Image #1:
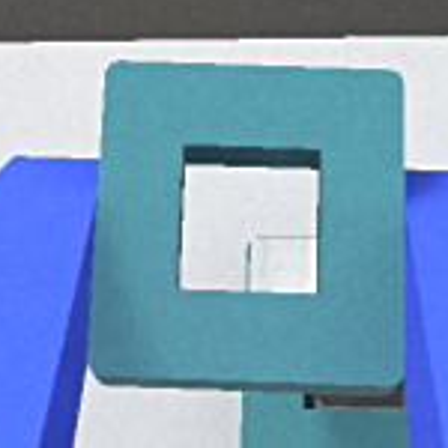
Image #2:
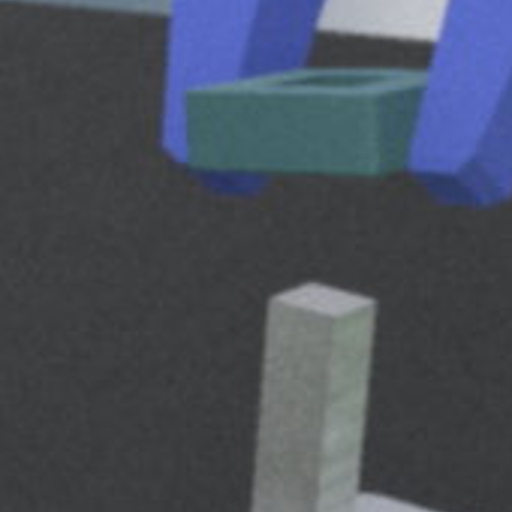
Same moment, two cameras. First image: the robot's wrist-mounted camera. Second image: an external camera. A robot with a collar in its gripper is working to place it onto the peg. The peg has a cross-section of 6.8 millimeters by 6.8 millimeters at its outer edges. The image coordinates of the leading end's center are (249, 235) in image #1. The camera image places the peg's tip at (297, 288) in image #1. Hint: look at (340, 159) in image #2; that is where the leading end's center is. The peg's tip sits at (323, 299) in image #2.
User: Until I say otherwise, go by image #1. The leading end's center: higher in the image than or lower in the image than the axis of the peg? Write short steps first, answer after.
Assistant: Leading end at (249, 235), peg at (297, 288)
Gap along the axis ≈ 13.2 mm
Pushed straight on, it lands at (281, 271)
Its miss has a component of 17.2 px toward the top of the picture
Scale that way ≈ 14.64 px/mm
Offset = 17.2 / 14.64 = 1.2 mm
Answer: higher

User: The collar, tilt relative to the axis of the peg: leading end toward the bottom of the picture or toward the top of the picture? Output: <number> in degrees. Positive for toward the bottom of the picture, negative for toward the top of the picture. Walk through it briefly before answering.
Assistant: Leading end at (249, 235)
10 mm back along its center line: (250, 208)
If it were straight, that would be at (221, 203)
The difference has a component of 5.6 px toward the bottom of the picture
At about 16.75 px/mm, that's 5.6 / 16.75 = 0.3 mm
Its top leans asin(0.3 / 10) = 2° that way, so its leading end points toward the top of the picture
Answer: -2

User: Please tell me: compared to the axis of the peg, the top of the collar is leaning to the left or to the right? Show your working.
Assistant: Leading end at (249, 235)
10 mm back along its center line: (250, 208)
If it were straight, that would be at (221, 203)
The difference has a component of 28.8 px to the right
At about 16.23 px/mm, that's 28.8 / 16.23 = 1.8 mm
Its top leans asin(1.8 / 10) = 10° that way, so its leading end points to the left
Answer: right

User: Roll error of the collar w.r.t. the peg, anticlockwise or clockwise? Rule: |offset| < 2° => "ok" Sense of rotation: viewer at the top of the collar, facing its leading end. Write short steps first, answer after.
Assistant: Across its leading end, its midline runs from (102, 230) to (396, 240)
Matched to the peg, that would run from (102, 230) to (396, 240)
So it's rolled about 0°
Answer: ok
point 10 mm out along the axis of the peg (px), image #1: (273, 262)
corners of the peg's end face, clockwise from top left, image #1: (250, 238), (345, 239), (344, 339), (247, 338)
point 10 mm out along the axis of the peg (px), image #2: (333, 190)
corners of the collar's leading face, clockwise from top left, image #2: (184, 170), (306, 142), (490, 148), (377, 178)
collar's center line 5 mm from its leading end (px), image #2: (337, 101)
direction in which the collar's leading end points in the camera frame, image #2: [0.04, 0.97, 0.24]
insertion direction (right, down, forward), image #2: [-0.10, 0.93, 0.35]
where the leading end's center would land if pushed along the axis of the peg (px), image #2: (326, 305)

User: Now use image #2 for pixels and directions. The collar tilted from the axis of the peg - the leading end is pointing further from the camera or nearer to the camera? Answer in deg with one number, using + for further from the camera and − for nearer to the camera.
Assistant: -7

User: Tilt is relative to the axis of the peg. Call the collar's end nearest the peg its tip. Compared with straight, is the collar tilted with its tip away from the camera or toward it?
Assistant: It's tilted with its tip toward the camera.

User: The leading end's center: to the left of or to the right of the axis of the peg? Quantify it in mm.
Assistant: right, 0.4 mm

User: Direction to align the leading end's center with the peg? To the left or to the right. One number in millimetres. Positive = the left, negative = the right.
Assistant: 0.4
